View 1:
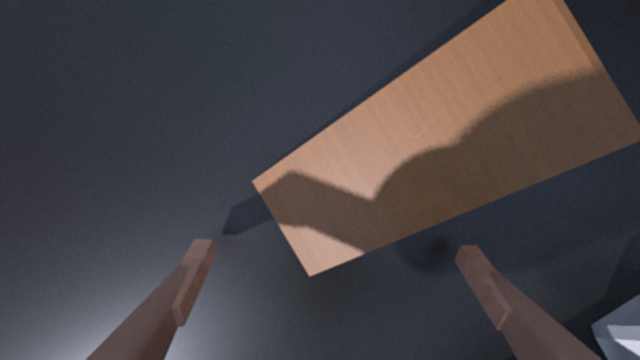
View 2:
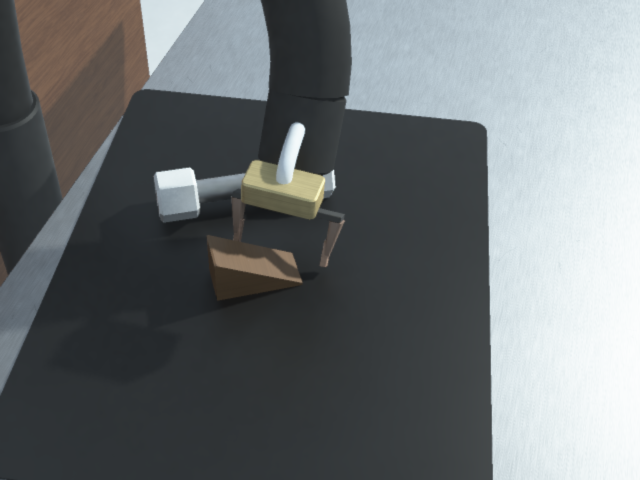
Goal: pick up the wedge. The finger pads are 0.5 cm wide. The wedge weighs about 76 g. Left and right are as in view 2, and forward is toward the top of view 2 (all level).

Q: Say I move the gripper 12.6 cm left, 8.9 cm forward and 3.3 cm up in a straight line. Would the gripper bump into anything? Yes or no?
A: Yes
